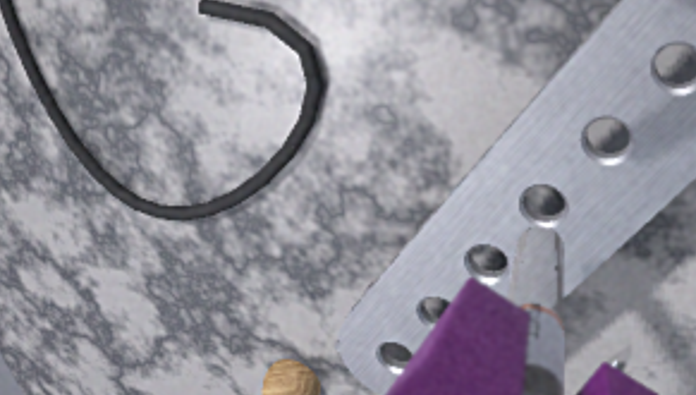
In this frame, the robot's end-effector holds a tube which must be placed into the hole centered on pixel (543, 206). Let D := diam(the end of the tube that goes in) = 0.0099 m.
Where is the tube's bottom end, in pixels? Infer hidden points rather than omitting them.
(540, 246)
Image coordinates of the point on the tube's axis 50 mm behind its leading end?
(530, 359)
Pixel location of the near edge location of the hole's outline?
(548, 188)
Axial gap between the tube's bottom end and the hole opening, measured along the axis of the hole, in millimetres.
28 mm
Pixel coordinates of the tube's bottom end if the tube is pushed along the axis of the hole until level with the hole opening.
(559, 180)
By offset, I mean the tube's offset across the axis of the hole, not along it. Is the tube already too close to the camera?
Yes
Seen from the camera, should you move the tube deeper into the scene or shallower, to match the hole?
Deeper
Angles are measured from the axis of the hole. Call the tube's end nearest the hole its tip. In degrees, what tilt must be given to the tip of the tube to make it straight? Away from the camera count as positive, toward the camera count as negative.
-16.4°
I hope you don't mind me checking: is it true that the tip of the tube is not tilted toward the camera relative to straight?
Yes
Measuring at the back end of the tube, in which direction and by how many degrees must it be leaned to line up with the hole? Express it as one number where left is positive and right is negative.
+3.8°
